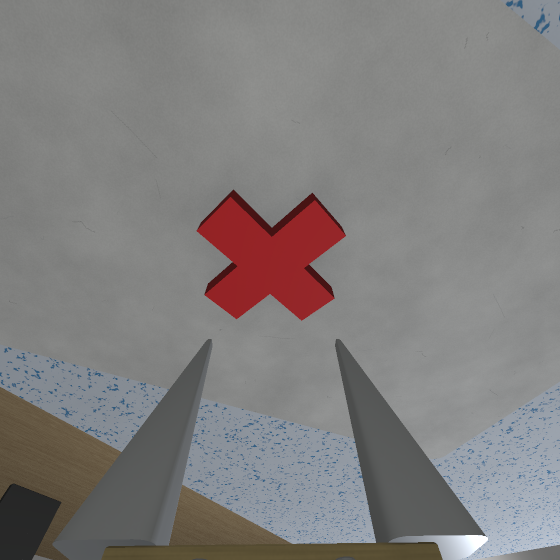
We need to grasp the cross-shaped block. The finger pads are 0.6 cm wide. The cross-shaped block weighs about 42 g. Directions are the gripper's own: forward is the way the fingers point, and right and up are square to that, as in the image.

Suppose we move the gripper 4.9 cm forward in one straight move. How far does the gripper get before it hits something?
About 4.0 cm

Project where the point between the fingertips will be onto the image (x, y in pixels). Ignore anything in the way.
(274, 284)

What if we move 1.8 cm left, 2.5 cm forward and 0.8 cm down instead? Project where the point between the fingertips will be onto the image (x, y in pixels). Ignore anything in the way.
(241, 319)

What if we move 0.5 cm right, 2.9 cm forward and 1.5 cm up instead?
(282, 282)
